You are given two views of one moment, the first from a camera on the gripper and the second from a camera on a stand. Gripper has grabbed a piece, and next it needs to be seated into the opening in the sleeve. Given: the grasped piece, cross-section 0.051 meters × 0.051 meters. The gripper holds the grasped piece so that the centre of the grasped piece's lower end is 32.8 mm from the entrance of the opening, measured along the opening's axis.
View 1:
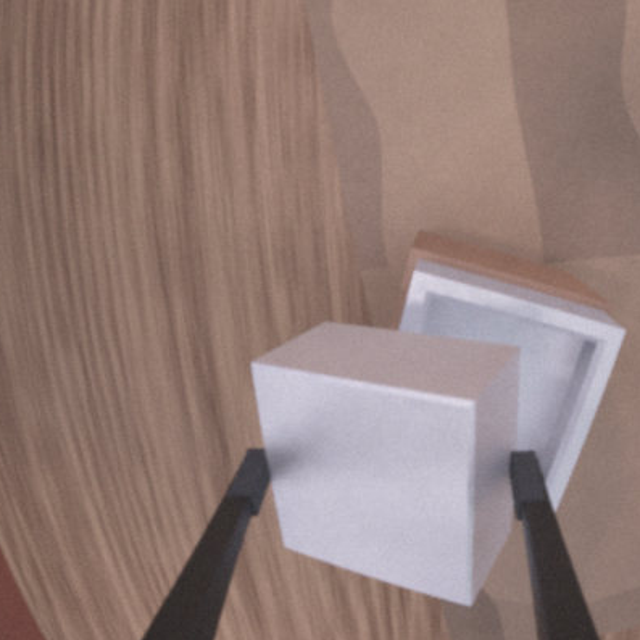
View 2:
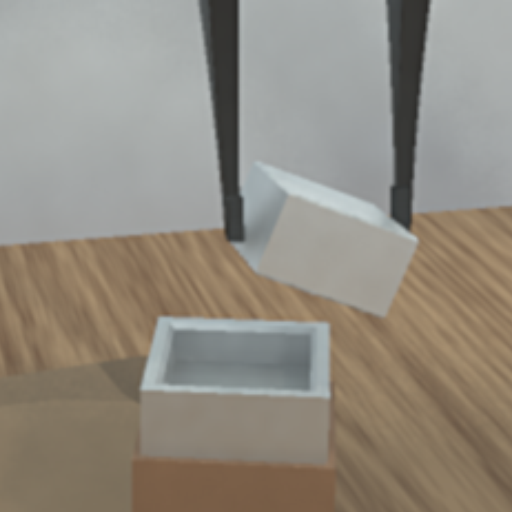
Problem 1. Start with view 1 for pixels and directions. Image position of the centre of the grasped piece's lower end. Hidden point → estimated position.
[420, 426]
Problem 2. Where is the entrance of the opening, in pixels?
[491, 402]
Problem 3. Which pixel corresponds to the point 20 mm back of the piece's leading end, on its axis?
[383, 465]
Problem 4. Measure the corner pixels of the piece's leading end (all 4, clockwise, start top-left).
[330, 324], [517, 348], [509, 525], [346, 485]
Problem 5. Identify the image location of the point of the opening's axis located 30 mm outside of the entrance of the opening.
[501, 444]
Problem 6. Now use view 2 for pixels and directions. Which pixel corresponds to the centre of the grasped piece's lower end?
[300, 276]
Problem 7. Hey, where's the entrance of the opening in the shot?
[239, 354]
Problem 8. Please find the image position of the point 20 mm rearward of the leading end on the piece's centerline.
[322, 226]
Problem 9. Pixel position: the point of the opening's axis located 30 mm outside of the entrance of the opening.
[240, 280]
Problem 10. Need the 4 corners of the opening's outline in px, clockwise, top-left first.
[174, 324], [311, 329], [310, 388], [161, 382]
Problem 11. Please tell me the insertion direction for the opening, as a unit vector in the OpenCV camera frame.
[0.01, 0.94, 0.33]
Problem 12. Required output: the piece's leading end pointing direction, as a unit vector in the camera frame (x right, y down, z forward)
[-0.37, 0.91, 0.19]
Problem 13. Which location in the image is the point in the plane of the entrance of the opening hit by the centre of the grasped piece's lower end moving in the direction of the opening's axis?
[298, 357]
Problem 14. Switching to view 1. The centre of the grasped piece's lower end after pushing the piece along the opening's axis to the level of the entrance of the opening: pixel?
[423, 382]
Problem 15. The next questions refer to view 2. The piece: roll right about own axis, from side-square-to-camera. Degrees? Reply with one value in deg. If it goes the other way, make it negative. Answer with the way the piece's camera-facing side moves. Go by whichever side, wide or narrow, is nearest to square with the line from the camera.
20.9
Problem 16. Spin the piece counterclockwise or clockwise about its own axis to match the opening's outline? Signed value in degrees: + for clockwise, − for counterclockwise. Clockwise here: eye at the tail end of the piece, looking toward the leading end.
15.1
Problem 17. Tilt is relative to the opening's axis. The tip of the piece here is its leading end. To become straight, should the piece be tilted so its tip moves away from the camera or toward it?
It should be tilted so its tip moves away from the camera.
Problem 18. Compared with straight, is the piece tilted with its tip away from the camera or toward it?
It's tilted with its tip toward the camera.
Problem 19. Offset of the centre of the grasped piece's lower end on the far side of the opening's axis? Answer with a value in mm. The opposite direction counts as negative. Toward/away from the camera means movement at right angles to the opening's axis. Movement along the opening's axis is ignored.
-1.3
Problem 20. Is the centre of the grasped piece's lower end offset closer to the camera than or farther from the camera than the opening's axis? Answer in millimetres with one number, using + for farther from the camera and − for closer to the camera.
-1.3
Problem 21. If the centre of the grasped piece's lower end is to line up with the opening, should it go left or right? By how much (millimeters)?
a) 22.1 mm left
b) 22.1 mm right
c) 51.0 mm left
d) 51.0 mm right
a
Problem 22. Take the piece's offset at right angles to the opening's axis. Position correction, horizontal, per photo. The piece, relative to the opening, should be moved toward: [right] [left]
Left
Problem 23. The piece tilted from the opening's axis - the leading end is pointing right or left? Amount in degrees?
21.5° left
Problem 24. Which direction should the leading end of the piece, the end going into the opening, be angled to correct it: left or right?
right
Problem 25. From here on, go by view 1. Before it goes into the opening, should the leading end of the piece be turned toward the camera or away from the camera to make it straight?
away
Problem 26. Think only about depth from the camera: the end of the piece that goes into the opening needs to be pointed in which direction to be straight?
Away from the camera
